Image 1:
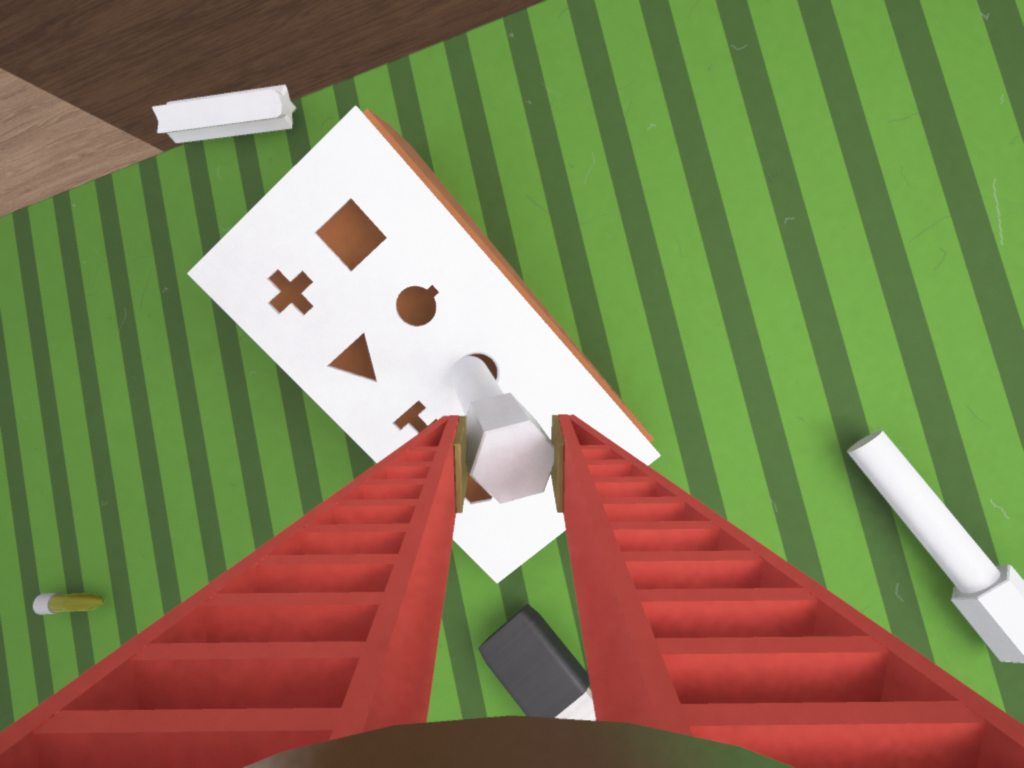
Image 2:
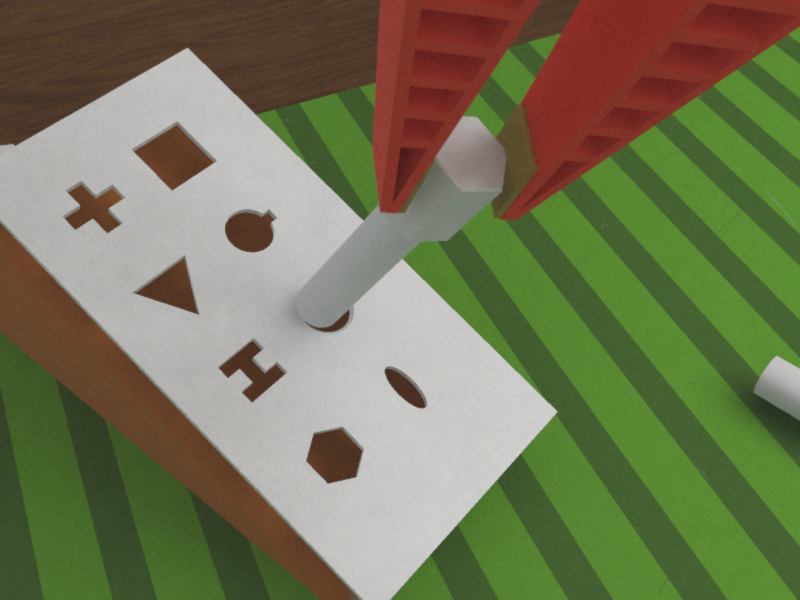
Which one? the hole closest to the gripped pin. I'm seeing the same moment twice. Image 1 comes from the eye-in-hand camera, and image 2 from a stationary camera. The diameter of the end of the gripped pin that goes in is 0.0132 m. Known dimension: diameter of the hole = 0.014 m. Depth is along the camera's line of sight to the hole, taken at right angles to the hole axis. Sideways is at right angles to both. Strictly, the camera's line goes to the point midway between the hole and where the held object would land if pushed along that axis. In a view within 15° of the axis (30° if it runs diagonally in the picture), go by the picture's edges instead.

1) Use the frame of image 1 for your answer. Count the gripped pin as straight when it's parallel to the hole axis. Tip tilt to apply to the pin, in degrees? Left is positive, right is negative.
-11°

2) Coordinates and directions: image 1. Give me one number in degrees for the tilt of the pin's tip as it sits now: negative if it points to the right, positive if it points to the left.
+11°

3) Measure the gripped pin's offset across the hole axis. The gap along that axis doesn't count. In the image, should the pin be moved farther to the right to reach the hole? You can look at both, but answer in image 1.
Yes
